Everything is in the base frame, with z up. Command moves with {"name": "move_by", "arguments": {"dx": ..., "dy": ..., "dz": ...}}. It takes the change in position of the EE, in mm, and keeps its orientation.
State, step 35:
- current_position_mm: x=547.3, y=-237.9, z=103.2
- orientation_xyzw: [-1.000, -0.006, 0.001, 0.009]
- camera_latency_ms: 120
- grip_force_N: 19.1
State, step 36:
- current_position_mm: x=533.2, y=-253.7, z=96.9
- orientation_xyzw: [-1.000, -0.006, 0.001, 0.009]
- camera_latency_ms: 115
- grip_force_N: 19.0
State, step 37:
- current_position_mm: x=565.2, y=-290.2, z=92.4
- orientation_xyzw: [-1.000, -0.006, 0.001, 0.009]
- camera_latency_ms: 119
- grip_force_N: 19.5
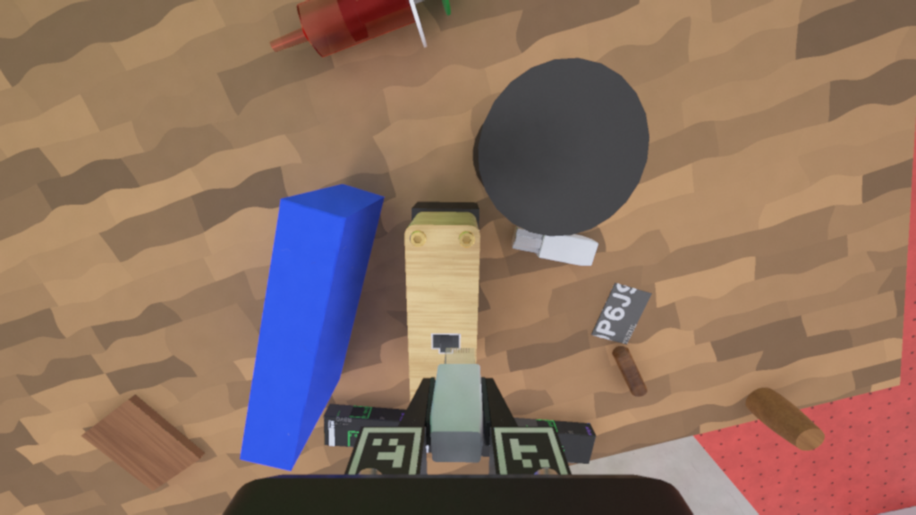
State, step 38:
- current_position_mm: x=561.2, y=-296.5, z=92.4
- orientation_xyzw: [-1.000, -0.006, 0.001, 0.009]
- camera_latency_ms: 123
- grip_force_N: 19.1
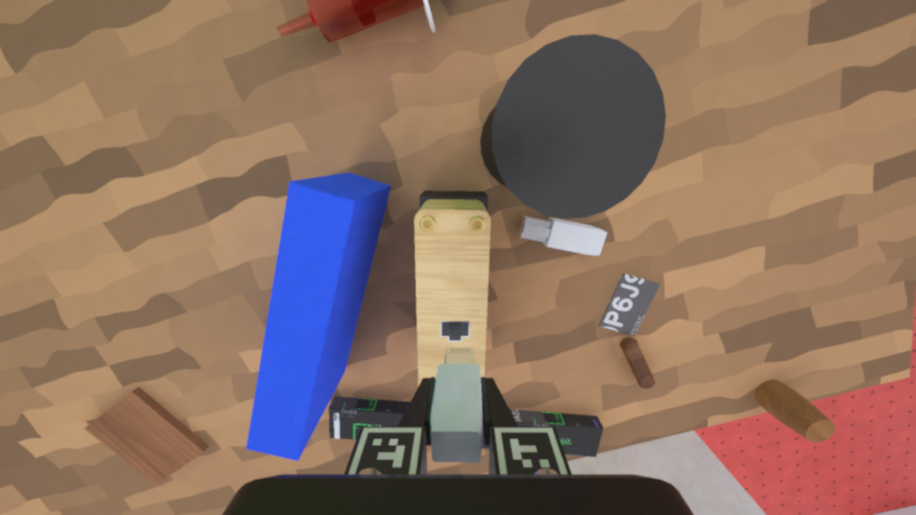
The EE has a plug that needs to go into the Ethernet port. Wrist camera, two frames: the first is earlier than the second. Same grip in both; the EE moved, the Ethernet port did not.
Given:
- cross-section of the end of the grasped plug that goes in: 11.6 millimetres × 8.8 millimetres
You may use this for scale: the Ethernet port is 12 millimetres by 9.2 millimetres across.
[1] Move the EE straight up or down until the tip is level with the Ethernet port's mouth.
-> {"name": "move_by", "arguments": {"dx": 0.0, "dy": 0.0, "dz": -13.5}}
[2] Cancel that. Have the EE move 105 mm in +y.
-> {"name": "move_by", "arguments": {"dx": 0.0, "dy": 105.0, "dz": 0.0}}
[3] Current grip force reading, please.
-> 19.1 N
